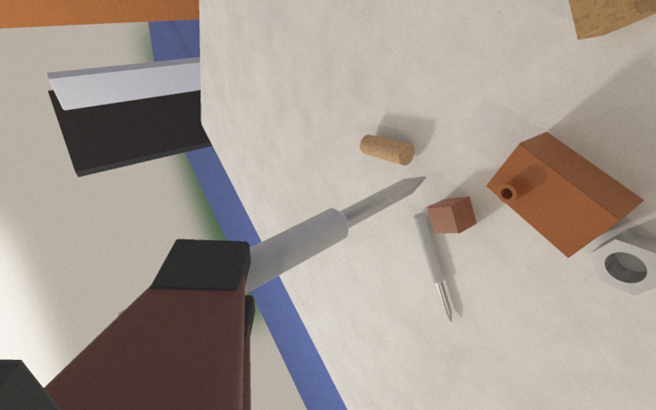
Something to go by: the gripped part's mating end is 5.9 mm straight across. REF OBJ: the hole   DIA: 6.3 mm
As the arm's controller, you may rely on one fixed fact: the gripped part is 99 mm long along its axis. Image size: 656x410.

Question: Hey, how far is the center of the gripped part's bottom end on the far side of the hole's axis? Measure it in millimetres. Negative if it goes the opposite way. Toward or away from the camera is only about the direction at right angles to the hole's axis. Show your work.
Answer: Tip at [424, 177], hole at [506, 193]
Gap along the axis ≈ 77.0 mm
Pushed straight in, it lands at [537, 131]
Its miss has a component of 57.9 px closer to the camera
Scale that way ≈ 1.98 px/mm
Offset = 57.9 / 1.98 = 29.2 mm
Answer: -29.2

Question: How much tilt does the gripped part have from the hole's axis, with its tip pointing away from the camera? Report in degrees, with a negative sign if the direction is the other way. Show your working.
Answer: Tip at [424, 177]
50 mm back along its center line: [307, 239]
If it were straight, that would be at [304, 226]
The difference has a component of 3.2 px farther from the camera
At about 1.46 px/mm, that's 3.2 / 1.46 = 2.2 mm
Its rear end leans asin(2.2 / 50) = 3° that way, so its tip points closer to the camera
Answer: -3
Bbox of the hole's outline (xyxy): [500, 188, 512, 199]
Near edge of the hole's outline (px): [511, 191]
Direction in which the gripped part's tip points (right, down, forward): [0.80, -0.39, 0.45]
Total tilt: 5°
